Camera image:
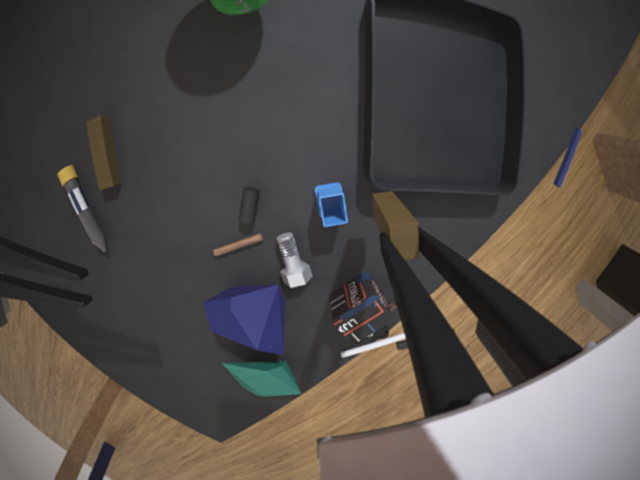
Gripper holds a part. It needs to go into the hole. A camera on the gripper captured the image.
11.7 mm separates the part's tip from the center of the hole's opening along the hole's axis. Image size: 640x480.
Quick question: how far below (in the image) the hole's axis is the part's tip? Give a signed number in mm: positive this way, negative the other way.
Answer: -7
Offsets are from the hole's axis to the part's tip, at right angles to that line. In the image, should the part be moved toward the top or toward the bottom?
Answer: Bottom
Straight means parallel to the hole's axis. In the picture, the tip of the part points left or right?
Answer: right
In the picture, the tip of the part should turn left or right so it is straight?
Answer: left
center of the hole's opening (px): (333, 210)
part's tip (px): (383, 205)
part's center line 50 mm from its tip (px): (396, 227)
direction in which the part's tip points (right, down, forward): [0.03, -0.38, 0.92]
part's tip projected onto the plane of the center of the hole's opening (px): (379, 202)
